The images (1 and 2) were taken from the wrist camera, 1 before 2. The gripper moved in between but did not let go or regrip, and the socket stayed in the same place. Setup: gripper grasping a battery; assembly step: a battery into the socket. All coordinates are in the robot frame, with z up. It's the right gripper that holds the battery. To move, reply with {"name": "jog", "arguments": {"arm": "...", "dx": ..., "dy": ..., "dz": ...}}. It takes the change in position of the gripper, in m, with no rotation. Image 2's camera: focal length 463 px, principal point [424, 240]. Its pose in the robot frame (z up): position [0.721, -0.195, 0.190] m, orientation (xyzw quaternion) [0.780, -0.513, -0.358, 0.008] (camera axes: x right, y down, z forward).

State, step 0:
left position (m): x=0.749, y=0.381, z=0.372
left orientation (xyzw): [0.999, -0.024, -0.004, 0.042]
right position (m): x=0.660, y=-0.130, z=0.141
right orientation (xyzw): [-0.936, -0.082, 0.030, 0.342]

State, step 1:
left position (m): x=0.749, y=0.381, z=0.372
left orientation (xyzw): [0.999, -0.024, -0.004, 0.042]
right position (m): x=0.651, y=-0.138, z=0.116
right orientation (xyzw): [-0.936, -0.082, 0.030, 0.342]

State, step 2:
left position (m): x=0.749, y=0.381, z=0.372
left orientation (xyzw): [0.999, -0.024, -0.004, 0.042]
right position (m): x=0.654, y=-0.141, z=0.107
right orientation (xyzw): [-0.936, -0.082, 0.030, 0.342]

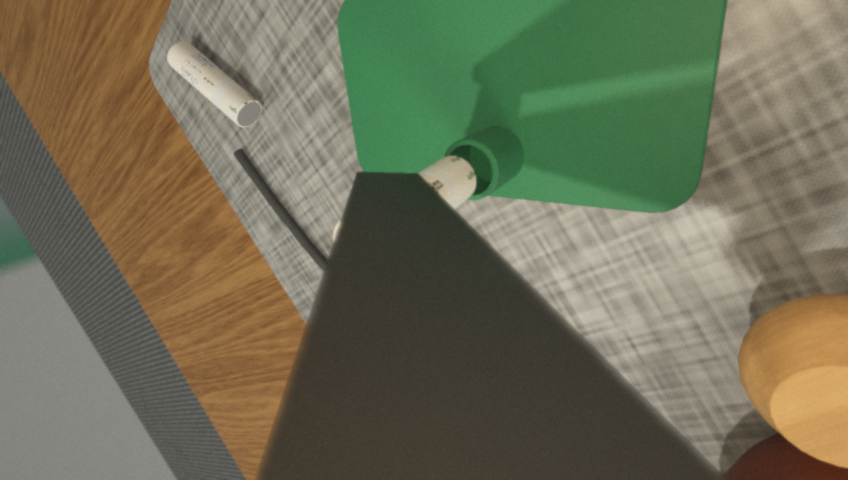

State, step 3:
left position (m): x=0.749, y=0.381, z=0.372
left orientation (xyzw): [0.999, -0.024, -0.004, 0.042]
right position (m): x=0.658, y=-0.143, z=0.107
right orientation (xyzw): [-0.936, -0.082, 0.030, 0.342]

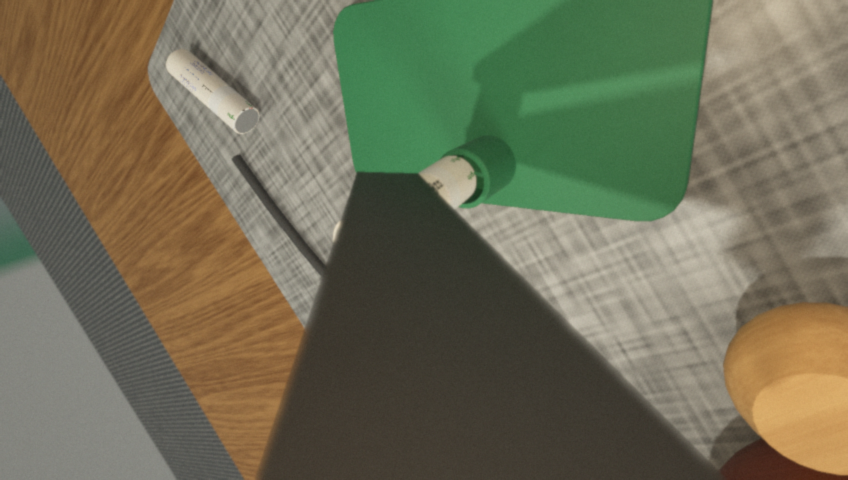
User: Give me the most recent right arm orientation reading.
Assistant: [-0.936, -0.082, 0.030, 0.342]
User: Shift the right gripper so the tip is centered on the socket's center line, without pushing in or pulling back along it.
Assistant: {"name": "jog", "arguments": {"arm": "right", "dx": 0.000, "dy": -0.002, "dz": 0.000}}
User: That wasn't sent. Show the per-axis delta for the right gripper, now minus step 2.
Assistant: x=0.004, y=-0.002, z=0.000
